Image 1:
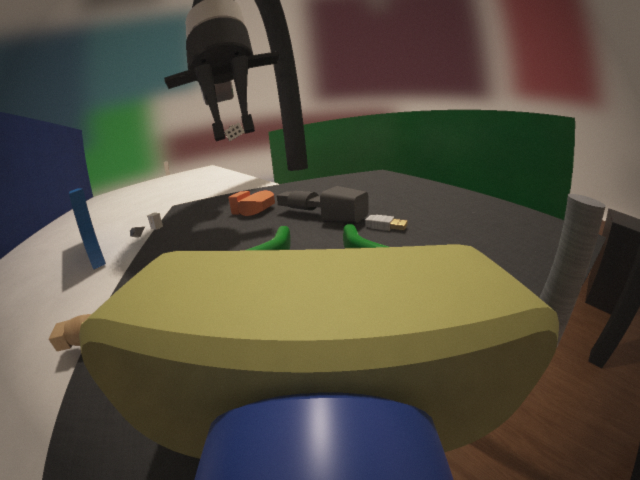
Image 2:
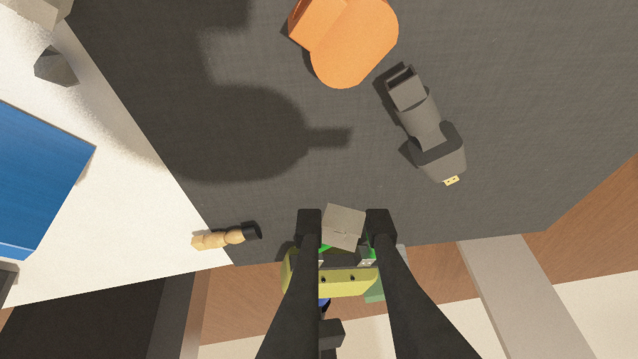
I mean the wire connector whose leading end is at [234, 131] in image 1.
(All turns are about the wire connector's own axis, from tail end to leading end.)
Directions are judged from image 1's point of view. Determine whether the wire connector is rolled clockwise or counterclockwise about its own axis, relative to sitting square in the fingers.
counterclockwise
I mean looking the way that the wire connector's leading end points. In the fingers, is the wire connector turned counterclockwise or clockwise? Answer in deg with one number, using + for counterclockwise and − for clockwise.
-17
